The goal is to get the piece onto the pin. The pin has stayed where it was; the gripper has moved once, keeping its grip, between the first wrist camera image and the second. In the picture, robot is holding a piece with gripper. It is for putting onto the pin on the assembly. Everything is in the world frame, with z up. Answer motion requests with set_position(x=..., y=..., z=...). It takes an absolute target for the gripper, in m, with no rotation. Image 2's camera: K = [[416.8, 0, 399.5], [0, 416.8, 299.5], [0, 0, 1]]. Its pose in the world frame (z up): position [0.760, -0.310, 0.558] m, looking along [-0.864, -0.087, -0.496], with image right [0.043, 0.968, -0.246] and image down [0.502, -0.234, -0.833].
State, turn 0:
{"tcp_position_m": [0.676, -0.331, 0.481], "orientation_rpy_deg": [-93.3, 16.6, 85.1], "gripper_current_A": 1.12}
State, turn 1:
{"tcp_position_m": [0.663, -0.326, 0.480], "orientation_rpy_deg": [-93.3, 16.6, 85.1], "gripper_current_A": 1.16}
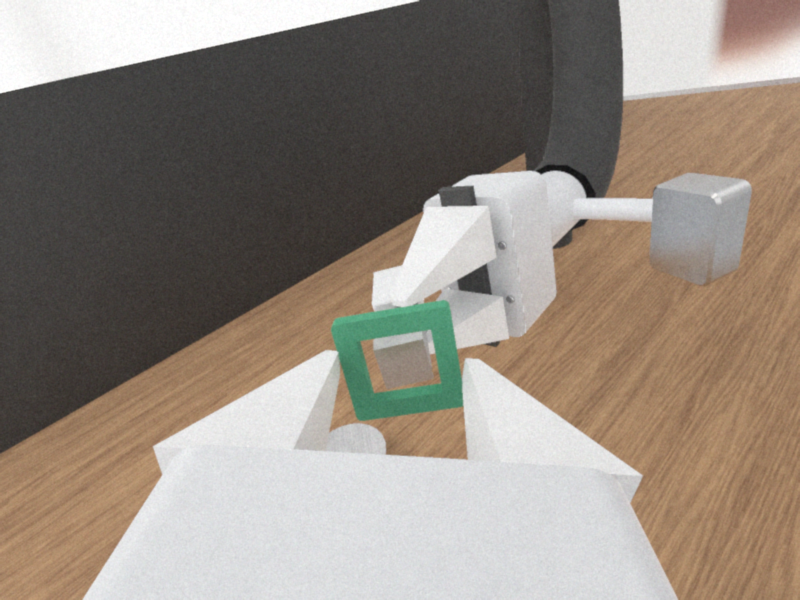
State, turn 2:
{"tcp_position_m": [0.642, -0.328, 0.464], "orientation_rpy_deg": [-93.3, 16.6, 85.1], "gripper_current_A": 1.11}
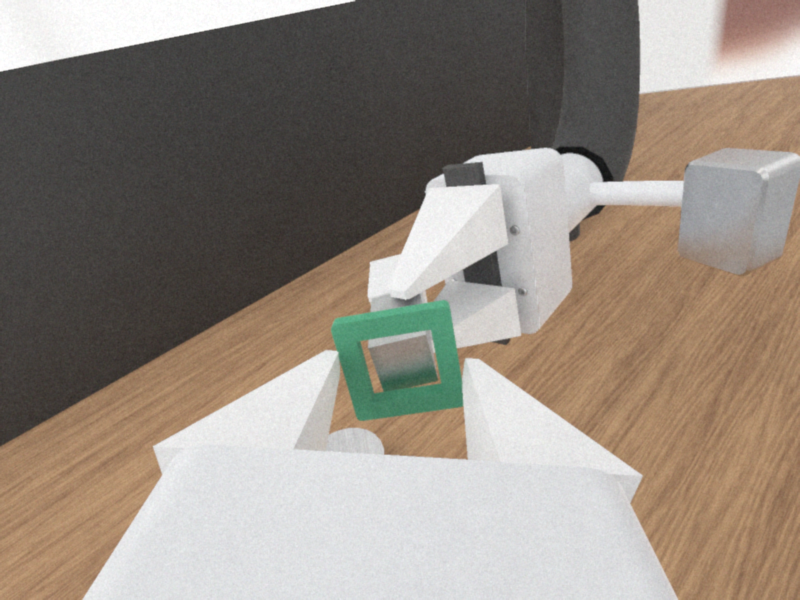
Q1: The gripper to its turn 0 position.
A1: set_position(x=0.676, y=-0.331, z=0.481)

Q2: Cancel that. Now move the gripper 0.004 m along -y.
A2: set_position(x=0.642, y=-0.332, z=0.464)

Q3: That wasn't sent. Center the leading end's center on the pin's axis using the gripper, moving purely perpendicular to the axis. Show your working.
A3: Now at [0.642, -0.328, 0.464]
Move by [0.000, 0.000, -0.005]
x: 0.642 + 0.000 = 0.642
y: -0.328 + 0.000 = -0.328
z: 0.464 - 0.005 = 0.459
Final answer: set_position(x=0.642, y=-0.328, z=0.459)
